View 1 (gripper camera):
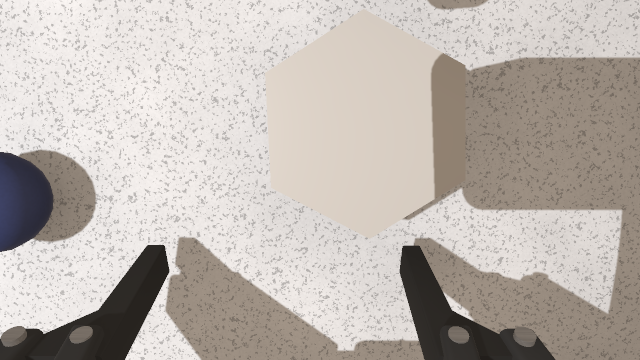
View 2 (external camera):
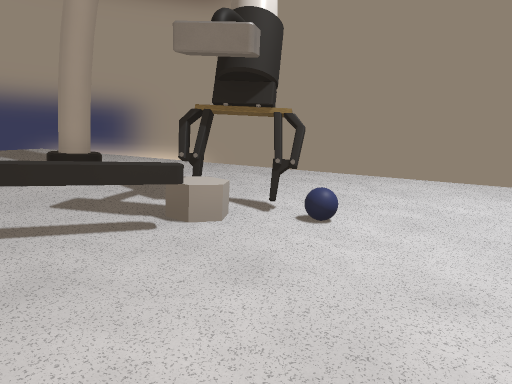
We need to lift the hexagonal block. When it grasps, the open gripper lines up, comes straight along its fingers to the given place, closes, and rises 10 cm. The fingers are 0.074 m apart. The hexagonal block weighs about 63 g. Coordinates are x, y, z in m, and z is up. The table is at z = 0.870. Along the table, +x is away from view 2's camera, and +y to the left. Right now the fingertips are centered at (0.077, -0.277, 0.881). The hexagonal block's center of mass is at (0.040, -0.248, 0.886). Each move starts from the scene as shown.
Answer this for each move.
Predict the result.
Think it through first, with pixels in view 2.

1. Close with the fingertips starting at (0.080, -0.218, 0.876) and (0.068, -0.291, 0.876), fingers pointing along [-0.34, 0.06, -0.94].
Open fingertips: (175, 198) and (246, 204)
Their height above the table: 0.006 m
Way in: clear.
Between the pads: nothing. They close 0.002 m to the side of it.
Answer: The fingers miss it, and close on air.

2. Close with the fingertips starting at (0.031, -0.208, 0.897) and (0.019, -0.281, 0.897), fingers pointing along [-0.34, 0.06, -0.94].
Open fingertips: (151, 185) and (234, 191)
Their height above the table: 0.027 m
Way in: clear.
The fingers overlap it by 0.007 m from their tips.
Width at the pads: 0.050 m
Once gripped, the pads press on it head-on.
Weight: about 63 g
Center of mass: (198, 197)
The pads can hold that.
Answer: It's held firmly, and lifts cleanly.

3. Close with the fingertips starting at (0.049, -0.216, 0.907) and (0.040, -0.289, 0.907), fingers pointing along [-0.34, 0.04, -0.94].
Open fingertips: (165, 171) and (245, 177)
Their height above the table: 0.037 m
Way in: clear.
Between the pads: nothing. They close 0.003 m short of it.
Answer: The fingers miss it, and close on air.

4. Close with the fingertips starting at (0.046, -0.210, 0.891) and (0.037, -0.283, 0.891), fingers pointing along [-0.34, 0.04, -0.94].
Open fingertips: (158, 188) and (237, 194)
Their height above the table: 0.021 m
Way in: clear.
The fingers overlap it by 0.013 m from their tips.
Width at the pads: 0.050 m
Once gripped, the pads press on it head-on.
Weight: about 63 g
Center of mass: (198, 197)
The pads can hold that.
Answer: It's held firmly, and lifts cleanly.

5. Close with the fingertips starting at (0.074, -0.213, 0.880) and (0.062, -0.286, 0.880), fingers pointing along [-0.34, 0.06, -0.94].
Open fingertips: (168, 194) and (241, 201)
Their height above the table: 0.010 m
Way in: clear.
The fingers overlap it by 0.014 m from their tips.
They only catch its edge, so the first finger pushes it aside.
Answer: A finger catches its edge, and pushes it aside.
